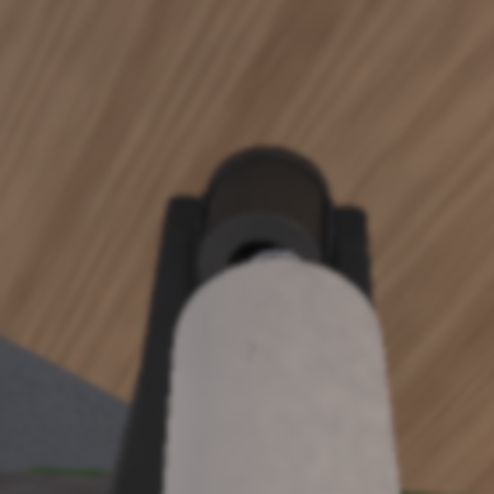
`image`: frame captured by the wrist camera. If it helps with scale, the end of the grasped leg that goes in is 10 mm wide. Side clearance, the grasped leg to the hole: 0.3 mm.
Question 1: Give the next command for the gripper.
Swing the grasped leg's tail end 3° left, pivoting on its tip. Shift the grasped leg 3 mm left and 5 mm farther from the camera. Then guide it straight in.
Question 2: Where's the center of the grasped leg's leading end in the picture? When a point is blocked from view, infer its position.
(276, 277)
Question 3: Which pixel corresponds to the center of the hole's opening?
(260, 267)
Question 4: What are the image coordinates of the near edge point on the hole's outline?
(262, 239)
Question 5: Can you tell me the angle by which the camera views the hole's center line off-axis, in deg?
29°
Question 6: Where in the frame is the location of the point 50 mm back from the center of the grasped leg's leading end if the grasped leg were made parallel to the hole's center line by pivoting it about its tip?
(258, 485)
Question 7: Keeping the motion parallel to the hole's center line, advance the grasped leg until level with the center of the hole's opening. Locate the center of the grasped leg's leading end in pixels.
(280, 242)
